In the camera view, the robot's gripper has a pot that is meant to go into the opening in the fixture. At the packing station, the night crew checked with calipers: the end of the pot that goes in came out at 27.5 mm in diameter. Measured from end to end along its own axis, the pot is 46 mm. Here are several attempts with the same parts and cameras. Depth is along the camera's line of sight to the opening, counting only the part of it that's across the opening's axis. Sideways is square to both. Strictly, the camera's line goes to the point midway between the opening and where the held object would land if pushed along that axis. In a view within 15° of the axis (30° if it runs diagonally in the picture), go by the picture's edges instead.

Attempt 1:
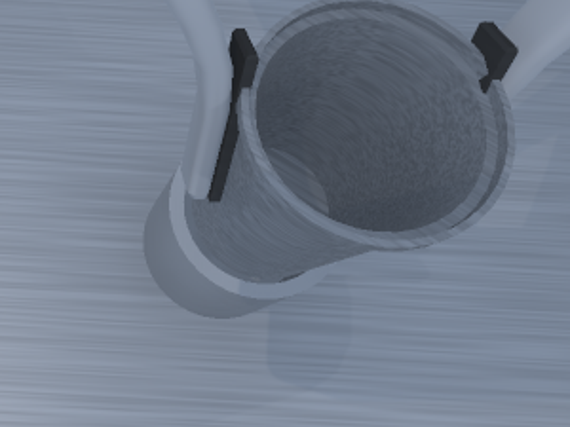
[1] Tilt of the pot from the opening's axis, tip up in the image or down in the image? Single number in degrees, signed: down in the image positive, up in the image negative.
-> 0
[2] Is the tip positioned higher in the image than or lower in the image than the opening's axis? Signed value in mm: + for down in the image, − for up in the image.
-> 0.9
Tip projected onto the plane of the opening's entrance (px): (256, 213)

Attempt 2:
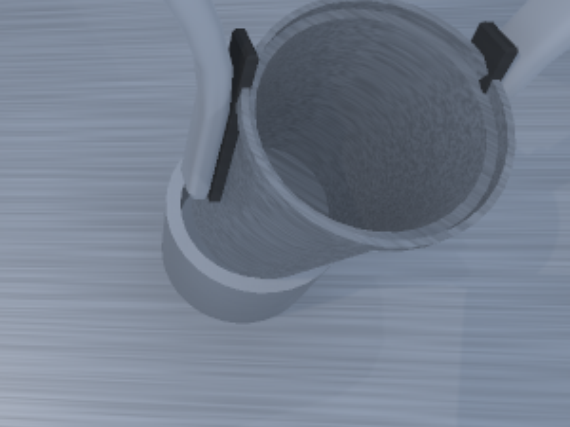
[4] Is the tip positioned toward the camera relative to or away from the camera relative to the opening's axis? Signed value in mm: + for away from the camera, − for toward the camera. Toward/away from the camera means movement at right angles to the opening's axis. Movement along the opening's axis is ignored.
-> -1.8
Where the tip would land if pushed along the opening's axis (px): (258, 215)
